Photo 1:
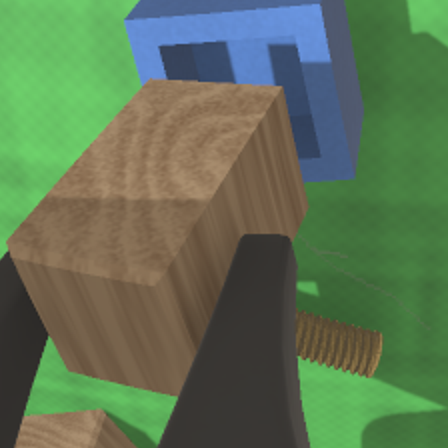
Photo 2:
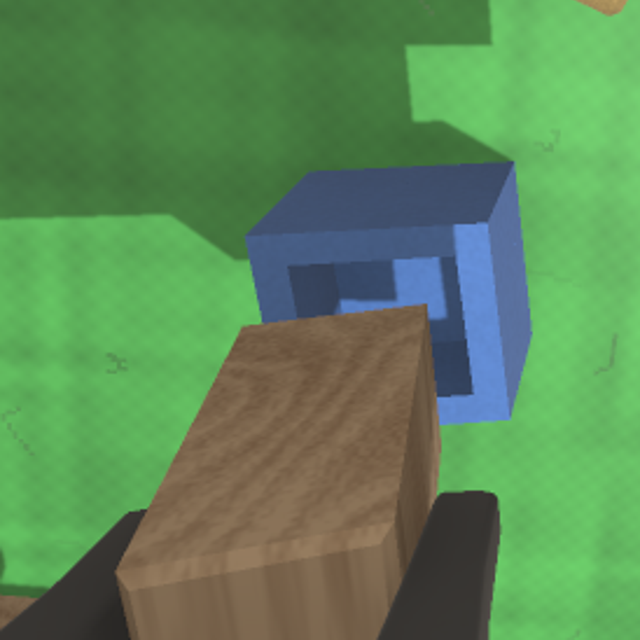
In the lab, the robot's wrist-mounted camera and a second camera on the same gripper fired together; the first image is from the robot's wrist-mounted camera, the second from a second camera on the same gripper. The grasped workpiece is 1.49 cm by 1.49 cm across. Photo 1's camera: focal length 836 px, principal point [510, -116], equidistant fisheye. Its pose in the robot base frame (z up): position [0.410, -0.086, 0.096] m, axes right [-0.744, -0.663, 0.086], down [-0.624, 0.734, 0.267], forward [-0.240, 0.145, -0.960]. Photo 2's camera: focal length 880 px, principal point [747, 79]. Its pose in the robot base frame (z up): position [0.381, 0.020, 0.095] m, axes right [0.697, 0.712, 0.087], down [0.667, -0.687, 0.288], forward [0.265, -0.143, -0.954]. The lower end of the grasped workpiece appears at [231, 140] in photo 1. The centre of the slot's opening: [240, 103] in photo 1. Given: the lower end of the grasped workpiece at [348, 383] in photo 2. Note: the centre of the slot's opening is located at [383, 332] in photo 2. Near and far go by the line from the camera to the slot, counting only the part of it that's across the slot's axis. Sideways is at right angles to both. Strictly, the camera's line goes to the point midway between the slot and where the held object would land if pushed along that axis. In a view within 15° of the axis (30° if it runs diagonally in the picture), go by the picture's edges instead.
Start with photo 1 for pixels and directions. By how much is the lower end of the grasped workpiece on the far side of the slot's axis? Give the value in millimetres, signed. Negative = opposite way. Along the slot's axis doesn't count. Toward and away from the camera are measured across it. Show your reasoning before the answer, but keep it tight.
Photo 1: tip at [231, 140], slot at [240, 103]
Photo 2: tip at [348, 383], slot at [383, 332]
Let g be the gap along the axis, d the offset away from photo 1's camera, and s the offset to the right in photo 1
s ≈ 0.6 mm
In photo 1 it looks 3.9 mm out along the axis: 0.55 g + 0.84 d = 3.9
In photo 2 it looks 5.1 mm out along the axis: 0.59 g - 0.81 d + 0.01 s = 5.1
Solving: g = 7.9 mm, d = -0.5 mm
Answer: -0.5
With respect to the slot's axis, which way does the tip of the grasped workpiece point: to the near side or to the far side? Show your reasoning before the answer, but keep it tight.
Tip at [231, 140]
20 mm back along its center line: [149, 266]
If it were straight, that would be at [185, 266]
The difference has a component of 16.8 px to the far side
At about 7.96 px/mm, that's 16.8 / 7.96 = 2.1 mm
Its rear end leans asin(2.1 / 20) = 6° that way, so its tip points to the near side
Answer: Near side
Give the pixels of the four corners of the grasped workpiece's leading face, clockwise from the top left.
[161, 81], [279, 88], [302, 196], [190, 185]
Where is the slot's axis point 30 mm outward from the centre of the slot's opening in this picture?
[171, 283]
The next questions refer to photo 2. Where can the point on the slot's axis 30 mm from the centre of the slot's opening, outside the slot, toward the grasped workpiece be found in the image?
[245, 585]
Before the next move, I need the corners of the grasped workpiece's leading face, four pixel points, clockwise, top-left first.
[256, 328], [419, 308], [432, 434], [277, 458]
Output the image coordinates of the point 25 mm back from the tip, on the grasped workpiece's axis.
[286, 610]
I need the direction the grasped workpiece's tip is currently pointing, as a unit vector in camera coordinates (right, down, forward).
[-0.26, -0.26, 0.93]
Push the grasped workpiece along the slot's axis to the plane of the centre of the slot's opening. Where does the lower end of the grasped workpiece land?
[375, 334]
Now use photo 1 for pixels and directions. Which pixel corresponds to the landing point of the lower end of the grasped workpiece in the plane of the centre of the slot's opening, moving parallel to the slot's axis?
[246, 102]
